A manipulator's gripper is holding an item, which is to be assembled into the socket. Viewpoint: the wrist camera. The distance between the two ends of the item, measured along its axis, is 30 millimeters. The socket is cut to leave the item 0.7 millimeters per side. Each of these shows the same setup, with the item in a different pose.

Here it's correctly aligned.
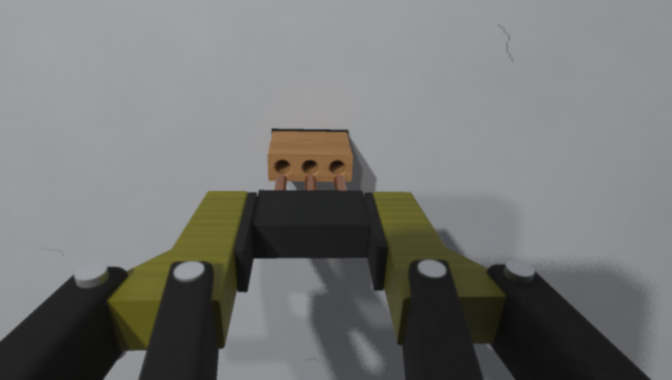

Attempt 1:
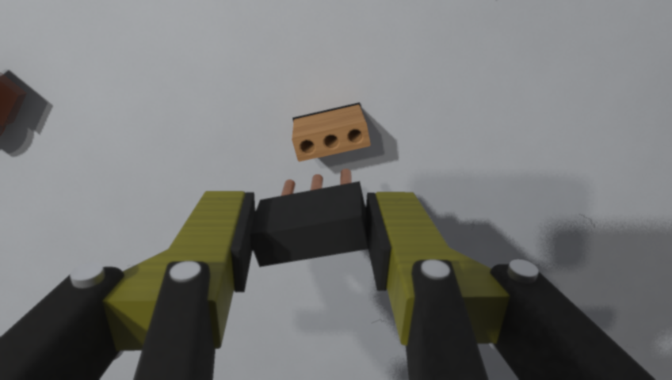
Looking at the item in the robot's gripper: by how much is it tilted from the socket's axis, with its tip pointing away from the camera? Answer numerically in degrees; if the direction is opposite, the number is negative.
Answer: -1
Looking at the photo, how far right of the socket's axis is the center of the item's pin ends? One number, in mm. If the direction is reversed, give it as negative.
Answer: -5.1
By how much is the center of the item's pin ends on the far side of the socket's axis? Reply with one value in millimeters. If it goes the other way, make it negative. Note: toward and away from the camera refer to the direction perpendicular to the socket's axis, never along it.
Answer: 1.3
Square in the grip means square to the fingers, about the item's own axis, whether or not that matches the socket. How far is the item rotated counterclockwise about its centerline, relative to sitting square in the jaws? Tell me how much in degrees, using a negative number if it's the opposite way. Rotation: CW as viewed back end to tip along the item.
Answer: 15
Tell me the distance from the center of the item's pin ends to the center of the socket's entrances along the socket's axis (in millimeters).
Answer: 24.3
